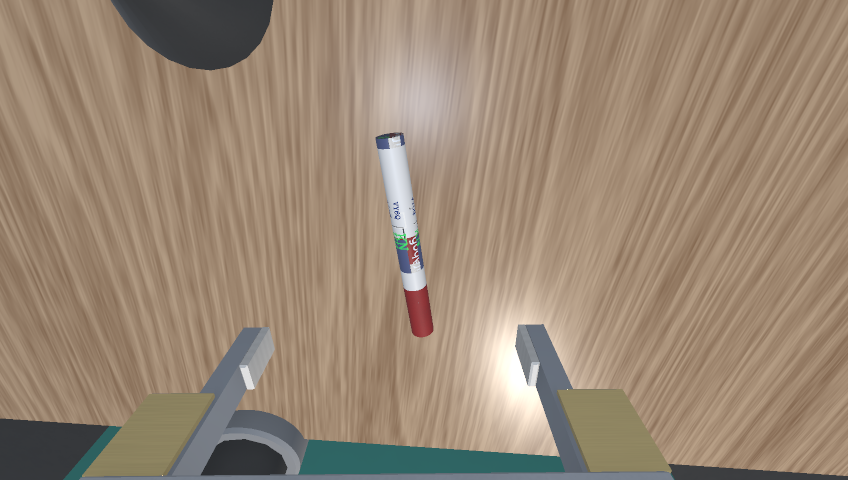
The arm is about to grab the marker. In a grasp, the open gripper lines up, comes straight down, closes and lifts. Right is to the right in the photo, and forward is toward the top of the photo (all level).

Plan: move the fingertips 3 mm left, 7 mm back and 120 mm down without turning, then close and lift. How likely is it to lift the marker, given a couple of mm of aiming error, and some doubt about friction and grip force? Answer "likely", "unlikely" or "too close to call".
too close to call

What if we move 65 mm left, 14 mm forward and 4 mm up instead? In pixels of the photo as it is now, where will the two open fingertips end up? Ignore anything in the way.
[25, 308] and [291, 305]

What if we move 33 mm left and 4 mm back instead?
[168, 347] and [408, 345]
